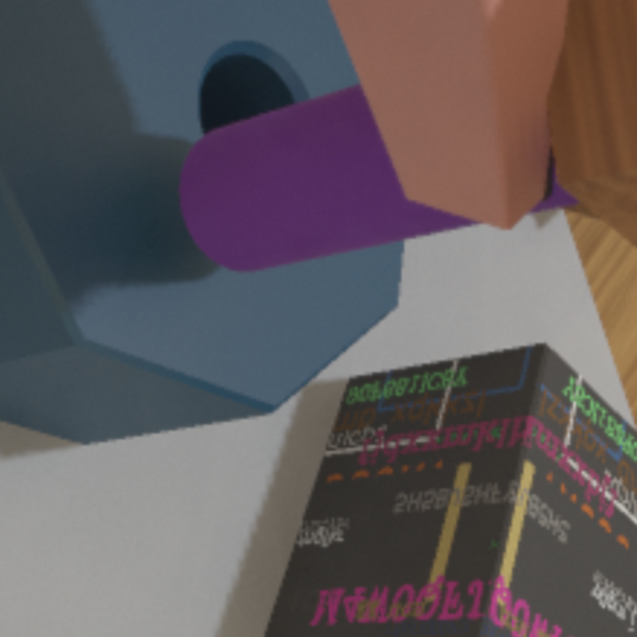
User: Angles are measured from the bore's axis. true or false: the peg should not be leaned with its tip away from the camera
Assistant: true
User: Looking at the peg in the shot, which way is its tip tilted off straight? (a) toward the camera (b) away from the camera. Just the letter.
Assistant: b
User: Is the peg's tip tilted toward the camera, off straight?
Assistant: No.
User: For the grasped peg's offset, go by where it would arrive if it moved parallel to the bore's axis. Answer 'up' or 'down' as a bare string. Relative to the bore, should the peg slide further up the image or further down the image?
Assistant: up
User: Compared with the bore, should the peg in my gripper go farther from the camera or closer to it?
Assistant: It should go farther from the camera.
